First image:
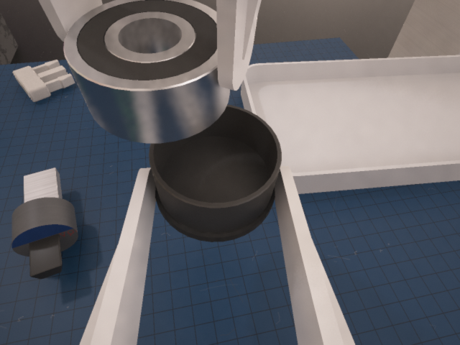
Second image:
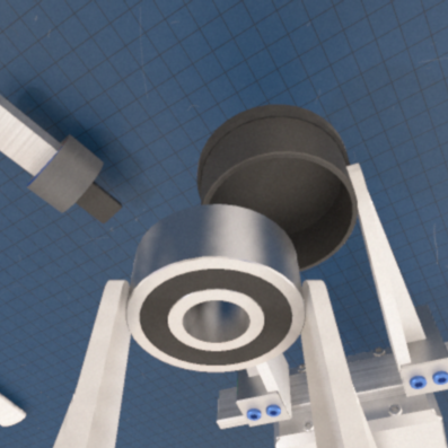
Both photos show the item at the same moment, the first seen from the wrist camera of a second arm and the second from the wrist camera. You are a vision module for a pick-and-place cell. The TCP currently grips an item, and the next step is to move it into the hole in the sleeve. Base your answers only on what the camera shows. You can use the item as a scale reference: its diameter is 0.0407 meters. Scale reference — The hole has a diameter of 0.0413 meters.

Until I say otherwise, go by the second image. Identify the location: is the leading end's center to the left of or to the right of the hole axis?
left

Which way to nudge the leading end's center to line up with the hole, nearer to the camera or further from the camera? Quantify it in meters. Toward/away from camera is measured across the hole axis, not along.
0.002 m further

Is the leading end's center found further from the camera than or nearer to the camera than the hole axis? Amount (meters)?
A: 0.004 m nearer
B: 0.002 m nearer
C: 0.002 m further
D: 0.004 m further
B
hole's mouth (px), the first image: (215, 148)
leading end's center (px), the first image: (160, 90)
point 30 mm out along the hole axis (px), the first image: (216, 73)
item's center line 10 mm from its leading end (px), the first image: (155, 60)
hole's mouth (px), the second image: (278, 221)
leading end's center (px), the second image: (216, 269)
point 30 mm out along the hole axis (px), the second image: (290, 301)
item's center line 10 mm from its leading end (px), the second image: (216, 298)
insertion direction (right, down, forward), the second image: [-0.02, -0.70, 0.71]
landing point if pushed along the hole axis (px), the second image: (216, 221)
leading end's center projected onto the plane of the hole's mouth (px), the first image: (168, 133)

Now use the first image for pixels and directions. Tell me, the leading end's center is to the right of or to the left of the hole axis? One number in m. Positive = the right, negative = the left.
-0.016

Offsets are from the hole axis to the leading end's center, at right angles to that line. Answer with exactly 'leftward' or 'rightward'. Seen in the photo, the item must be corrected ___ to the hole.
rightward

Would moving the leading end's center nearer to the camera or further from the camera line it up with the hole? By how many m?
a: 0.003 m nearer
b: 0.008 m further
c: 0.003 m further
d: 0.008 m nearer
d

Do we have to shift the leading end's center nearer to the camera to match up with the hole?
yes
